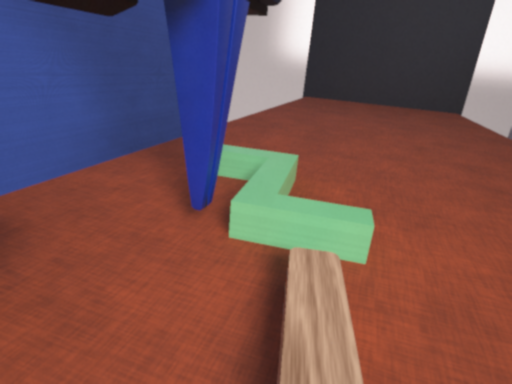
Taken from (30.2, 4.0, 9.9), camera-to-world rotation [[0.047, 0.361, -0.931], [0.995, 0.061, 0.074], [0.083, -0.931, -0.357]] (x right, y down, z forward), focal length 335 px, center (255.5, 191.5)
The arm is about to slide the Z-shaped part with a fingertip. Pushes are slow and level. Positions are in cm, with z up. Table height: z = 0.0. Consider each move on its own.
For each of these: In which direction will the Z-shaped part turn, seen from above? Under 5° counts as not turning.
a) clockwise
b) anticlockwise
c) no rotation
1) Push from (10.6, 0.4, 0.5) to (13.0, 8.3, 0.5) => b
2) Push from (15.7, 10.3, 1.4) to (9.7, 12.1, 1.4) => b
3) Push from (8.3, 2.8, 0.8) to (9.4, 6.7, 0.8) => b
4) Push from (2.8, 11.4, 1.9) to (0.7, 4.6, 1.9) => b
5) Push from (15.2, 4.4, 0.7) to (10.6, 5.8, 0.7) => c
